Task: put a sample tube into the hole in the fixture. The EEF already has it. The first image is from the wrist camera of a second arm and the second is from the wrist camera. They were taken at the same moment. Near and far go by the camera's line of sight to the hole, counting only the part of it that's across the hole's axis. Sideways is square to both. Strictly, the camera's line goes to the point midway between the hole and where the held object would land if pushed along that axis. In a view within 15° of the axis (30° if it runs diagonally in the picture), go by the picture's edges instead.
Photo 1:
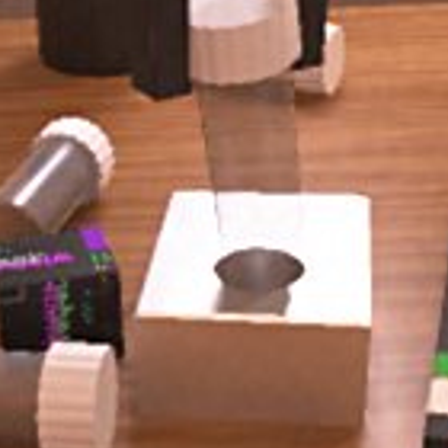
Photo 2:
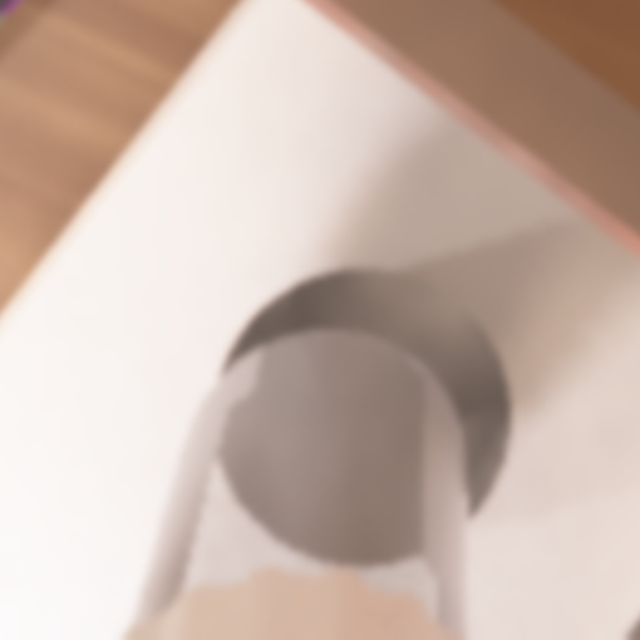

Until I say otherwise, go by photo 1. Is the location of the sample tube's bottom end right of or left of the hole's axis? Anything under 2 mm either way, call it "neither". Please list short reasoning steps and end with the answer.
Tip at [262, 238], hole at [259, 268]
Gap along the axis ≈ 8.0 mm
Pushed straight in, it lands at [262, 265]
Its miss has a component of 3.1 px right
Scale that way ≈ 3.74 px/mm
Offset = 3.1 / 3.74 = 0.8 mm
Final answer: neither

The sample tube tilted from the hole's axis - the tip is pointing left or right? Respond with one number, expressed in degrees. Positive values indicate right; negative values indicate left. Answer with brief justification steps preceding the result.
Tip at [262, 238]
50 mm back along its center line: [241, 63]
If it were straight, that would be at [265, 52]
The difference has a component of 24.5 px left
At about 4.17 px/mm, that's 24.5 / 4.17 = 5.9 mm
Its back end leans asin(5.9 / 50) = 7° that way, so its tip points right
Final answer: 7

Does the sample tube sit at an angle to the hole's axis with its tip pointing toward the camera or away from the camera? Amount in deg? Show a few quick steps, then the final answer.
If it were straight, the sample tube would be seen about 64° from end-on
It's seen about 56° from end-on
Its back end leans 64 - 56 = 8° toward the camera, so its tip points away from the camera
Final answer: 8 degrees away

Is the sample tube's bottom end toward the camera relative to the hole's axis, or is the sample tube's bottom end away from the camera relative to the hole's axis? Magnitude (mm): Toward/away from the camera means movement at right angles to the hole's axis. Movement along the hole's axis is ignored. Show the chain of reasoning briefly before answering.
Photo 1: tip at [262, 238], hole at [259, 268]
Photo 2: tip at [322, 469], hole at [362, 417]
Let g be the gap along the axis, d the offset away from photo 1's camera, and s the offset to the right in photo 1
s ≈ 0.8 mm
In photo 1 it looks 7.8 mm out along the axis: 0.89 g + 0.46 d = 7.8
In photo 2 it looks 4.7 mm out along the axis: 0.42 g + 0.9 d - 0.12 s = 4.7
Solving: g = 7.9 mm, d = 1.6 mm
Final answer: 1.6 mm away
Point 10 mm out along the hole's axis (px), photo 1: [259, 234]
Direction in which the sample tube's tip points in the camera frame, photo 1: [0.14, 0.76, 0.64]
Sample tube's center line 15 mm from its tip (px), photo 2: [312, 547]
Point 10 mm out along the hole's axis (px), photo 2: [336, 469]
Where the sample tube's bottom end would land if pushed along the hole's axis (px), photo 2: [343, 427]

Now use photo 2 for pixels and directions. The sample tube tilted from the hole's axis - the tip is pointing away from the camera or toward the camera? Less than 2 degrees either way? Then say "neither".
Away
